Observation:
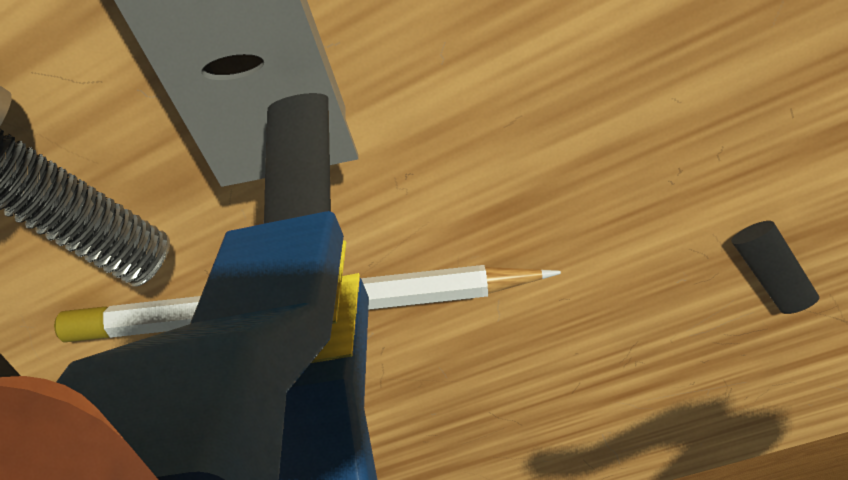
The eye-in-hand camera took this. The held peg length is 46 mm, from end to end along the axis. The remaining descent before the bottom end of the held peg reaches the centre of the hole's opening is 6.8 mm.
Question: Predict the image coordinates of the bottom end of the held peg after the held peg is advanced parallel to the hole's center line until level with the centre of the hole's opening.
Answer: [299, 82]
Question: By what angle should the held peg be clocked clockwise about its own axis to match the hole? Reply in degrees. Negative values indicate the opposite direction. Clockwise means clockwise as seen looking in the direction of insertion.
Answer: +2.3
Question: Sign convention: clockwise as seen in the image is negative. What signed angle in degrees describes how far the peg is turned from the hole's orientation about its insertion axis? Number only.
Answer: 2.3
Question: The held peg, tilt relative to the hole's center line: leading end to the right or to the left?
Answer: Left
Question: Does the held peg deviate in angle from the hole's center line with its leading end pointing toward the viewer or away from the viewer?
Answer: Toward
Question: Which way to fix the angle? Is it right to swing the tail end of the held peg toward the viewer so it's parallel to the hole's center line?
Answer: Yes
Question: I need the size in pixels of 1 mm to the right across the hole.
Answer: 5.2
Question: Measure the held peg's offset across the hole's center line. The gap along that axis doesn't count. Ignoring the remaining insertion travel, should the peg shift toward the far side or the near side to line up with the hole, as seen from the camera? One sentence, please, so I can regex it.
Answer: It should shift toward the near side.
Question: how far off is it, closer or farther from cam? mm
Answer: farther, 1 mm
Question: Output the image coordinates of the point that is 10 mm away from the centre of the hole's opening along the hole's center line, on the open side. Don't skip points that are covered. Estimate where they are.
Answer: [227, 99]
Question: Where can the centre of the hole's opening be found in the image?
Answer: [232, 67]
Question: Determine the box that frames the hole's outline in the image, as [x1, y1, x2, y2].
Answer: [201, 54, 264, 80]
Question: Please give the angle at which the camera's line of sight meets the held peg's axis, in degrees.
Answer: 48.4°
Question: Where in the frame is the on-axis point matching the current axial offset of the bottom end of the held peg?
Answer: [229, 88]
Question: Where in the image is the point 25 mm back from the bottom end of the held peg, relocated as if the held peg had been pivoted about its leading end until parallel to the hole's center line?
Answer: [291, 193]
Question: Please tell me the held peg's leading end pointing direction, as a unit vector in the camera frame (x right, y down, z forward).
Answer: [-0.08, -0.85, 0.52]
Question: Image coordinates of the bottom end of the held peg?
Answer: [297, 103]
